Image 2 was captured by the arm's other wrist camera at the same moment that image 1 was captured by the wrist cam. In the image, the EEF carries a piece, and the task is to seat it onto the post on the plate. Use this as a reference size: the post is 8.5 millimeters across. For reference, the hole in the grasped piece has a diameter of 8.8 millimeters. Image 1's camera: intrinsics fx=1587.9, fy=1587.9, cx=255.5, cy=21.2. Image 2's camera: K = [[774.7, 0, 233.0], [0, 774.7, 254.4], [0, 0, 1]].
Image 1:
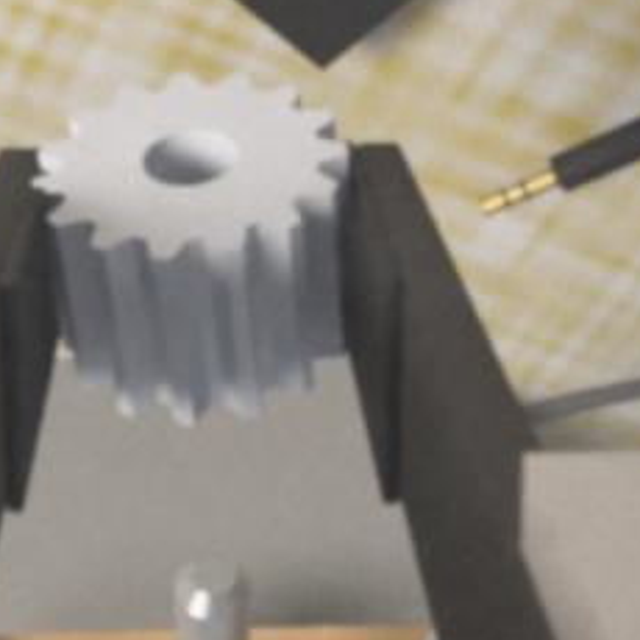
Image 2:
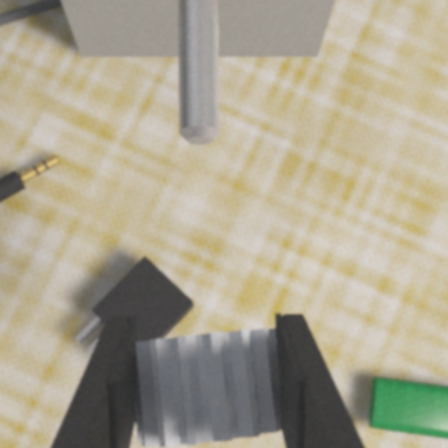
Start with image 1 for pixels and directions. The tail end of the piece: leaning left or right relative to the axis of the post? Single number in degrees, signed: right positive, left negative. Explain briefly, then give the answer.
Leading end at [209, 317]
10 mm back along its center line: [199, 236]
If it were straight, that would be at [209, 239]
The difference has a component of 9.8 px left
At about 10.71 px/mm, that's 9.8 / 10.71 = 0.9 mm
Its tail end leans asin(0.9 / 10) = 5° that way, so its leading end points right
Answer: -5
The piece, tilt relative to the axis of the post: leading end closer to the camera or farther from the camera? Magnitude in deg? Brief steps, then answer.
Leading end at [209, 317]
10 mm back along its center line: [199, 236]
If it were straight, that would be at [209, 239]
The difference has a component of 4.1 px farther from the camera
At about 7.16 px/mm, that's 4.1 / 7.16 = 0.6 mm
Its tail end leans asin(0.6 / 10) = 3° that way, so its leading end points closer to the camera
Answer: 3° closer
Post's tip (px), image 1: [213, 576]
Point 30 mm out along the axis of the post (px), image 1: [212, 386]
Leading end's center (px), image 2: [202, 336]
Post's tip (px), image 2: [199, 140]
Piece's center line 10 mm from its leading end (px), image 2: [207, 388]
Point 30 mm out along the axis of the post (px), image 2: [201, 284]
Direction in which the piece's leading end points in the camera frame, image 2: [-0.11, -0.99, 0.13]
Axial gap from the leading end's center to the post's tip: 40.3 mm
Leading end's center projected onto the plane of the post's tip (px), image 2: [200, 139]
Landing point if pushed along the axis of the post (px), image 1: [211, 581]
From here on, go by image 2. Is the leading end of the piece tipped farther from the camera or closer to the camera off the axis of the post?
Closer
